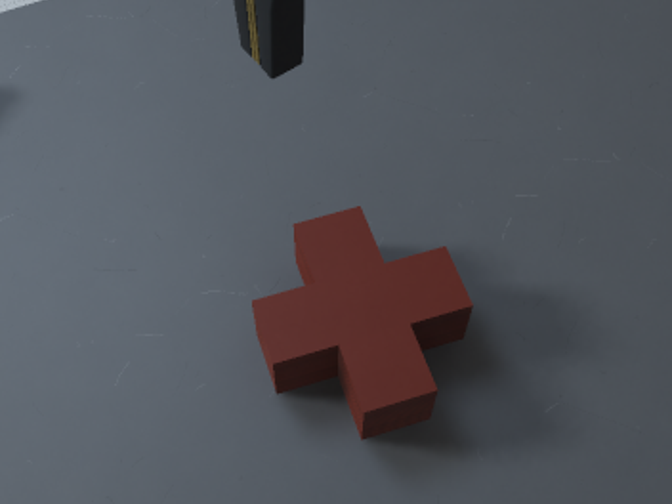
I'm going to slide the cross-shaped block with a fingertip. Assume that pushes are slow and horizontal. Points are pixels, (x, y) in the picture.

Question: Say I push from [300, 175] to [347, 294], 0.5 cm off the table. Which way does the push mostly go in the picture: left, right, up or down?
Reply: down

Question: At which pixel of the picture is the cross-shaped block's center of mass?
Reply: [360, 320]

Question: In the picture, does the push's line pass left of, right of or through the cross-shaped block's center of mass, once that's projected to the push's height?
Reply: Through it

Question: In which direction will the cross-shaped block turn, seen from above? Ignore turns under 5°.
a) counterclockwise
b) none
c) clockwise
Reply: b
